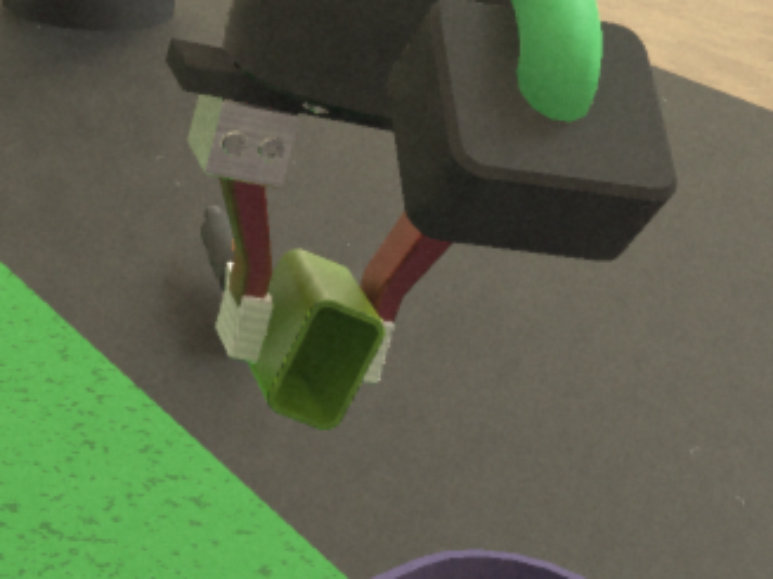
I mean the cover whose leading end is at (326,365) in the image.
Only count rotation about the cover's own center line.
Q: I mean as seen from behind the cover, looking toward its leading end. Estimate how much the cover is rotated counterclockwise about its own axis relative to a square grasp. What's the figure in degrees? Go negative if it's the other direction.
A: 11

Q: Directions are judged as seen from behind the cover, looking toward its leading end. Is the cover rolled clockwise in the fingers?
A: No
